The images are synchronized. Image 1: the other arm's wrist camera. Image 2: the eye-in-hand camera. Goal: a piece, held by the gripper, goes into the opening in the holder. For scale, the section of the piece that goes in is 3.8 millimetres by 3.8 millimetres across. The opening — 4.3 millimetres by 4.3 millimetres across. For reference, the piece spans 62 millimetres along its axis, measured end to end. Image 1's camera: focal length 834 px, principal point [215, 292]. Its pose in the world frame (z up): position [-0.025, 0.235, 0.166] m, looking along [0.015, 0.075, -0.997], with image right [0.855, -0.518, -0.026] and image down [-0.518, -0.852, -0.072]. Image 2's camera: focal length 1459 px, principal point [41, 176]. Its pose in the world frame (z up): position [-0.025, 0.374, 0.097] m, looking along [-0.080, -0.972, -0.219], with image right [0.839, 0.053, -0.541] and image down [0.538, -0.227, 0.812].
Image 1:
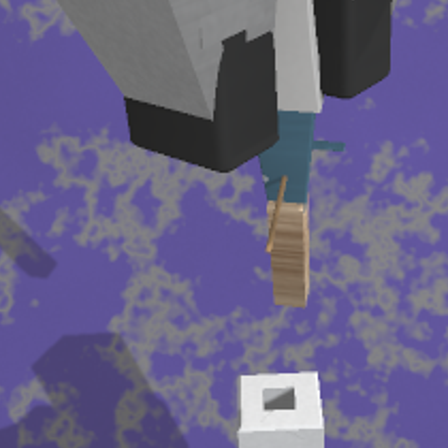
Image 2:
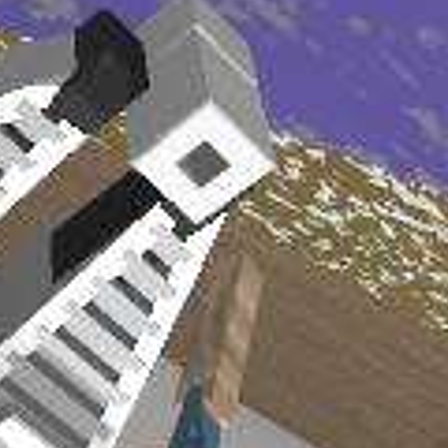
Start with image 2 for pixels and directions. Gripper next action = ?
Swing the piece's back end 16.6 deg right and 10.0 deg to the near side, pivoting on its tip. Turn it 12.5 deg counterclockwise, as seen from its back end. Move the piece 2 mm left and 2 mm to the near side. Then guide it straight in.
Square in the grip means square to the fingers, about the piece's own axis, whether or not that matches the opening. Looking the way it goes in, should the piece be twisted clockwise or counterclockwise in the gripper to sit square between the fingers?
It should be twisted clockwise in the gripper.
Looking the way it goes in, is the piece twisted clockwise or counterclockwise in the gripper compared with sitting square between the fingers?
It's twisted counterclockwise in the gripper.
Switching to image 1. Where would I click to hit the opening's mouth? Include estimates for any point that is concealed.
[278, 398]
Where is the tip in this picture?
[292, 294]
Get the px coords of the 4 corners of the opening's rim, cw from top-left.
[262, 388], [294, 387], [295, 409], [263, 410]
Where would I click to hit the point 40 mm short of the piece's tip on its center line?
[279, 16]
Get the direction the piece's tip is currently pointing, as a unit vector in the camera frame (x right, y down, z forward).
[0.10, 0.58, 0.81]
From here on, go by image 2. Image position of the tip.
[237, 267]
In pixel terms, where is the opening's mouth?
[203, 165]
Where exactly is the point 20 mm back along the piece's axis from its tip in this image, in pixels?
[197, 437]
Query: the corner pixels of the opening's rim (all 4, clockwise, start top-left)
[173, 164], [205, 140], [232, 165], [200, 189]
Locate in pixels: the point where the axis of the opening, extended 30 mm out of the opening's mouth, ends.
[230, 346]
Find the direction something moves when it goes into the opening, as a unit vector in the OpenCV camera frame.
[0.01, -0.53, 0.85]
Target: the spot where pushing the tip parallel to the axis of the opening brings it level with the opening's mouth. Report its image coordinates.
[221, 175]
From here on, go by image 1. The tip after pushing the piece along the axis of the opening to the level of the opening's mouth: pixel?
[296, 395]
